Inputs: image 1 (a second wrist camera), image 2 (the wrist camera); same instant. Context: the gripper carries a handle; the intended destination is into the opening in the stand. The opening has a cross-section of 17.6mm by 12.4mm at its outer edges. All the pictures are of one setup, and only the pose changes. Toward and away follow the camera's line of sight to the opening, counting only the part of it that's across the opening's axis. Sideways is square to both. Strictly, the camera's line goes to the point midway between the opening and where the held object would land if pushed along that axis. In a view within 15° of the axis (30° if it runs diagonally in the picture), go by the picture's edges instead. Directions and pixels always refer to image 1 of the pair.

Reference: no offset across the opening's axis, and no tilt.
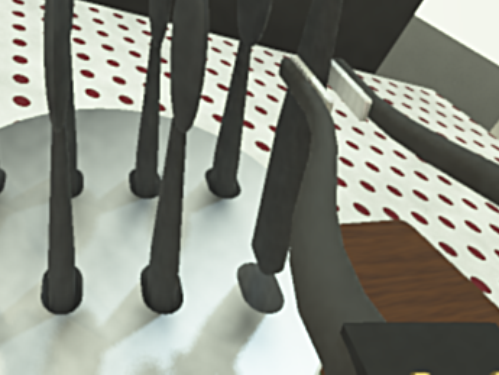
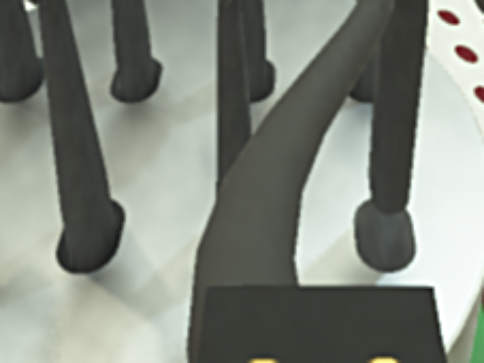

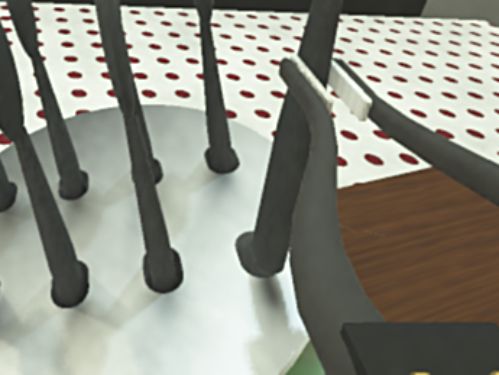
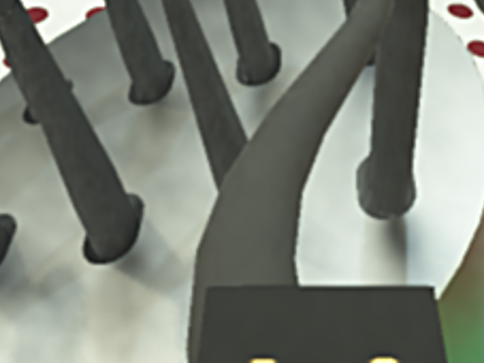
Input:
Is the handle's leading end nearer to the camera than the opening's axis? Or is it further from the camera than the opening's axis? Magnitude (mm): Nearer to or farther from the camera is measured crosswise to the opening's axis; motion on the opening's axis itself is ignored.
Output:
7.0 mm nearer

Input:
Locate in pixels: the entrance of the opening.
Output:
[257, 253]
